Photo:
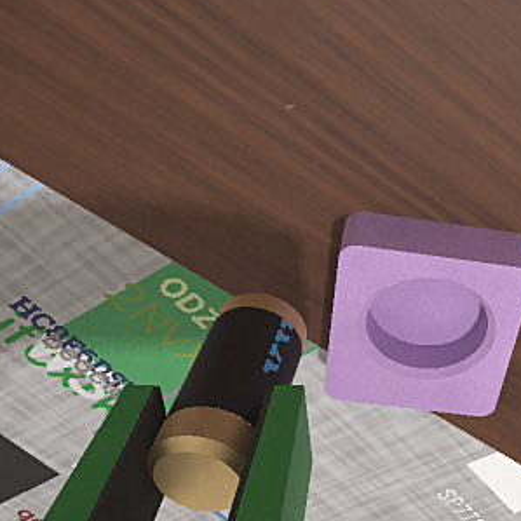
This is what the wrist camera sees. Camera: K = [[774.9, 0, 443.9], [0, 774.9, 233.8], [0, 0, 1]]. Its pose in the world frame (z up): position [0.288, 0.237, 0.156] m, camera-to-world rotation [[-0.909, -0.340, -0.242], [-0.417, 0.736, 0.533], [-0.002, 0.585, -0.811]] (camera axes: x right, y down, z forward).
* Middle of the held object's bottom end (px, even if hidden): (264, 323)
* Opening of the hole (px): (426, 330)
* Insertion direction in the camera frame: [0.00, -0.59, 0.81]
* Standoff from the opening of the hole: 7 mm
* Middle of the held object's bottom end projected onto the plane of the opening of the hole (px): (270, 303)
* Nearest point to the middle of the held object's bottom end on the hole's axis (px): (426, 350)

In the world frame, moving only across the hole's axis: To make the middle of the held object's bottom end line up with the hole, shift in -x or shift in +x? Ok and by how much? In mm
-x, 38 mm

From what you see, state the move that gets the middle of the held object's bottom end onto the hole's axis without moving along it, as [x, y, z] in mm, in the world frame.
[-37.9, -7.7, 0.0]

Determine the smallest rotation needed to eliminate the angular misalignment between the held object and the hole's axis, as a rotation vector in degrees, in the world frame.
[0, -5, 0]

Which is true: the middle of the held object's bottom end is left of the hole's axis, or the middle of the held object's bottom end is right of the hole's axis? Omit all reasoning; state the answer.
Left

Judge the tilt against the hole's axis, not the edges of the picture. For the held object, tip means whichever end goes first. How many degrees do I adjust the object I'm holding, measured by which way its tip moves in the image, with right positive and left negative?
-4.8°

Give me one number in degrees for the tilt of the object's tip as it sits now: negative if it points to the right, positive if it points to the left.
-4.8°

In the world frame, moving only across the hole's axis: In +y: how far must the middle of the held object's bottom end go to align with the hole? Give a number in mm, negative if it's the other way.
-8

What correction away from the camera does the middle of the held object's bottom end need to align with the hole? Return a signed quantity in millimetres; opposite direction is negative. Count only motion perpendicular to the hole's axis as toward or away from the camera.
2

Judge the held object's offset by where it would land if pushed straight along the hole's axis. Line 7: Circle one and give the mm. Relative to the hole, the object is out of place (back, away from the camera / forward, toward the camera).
Forward, toward the camera, 2 mm
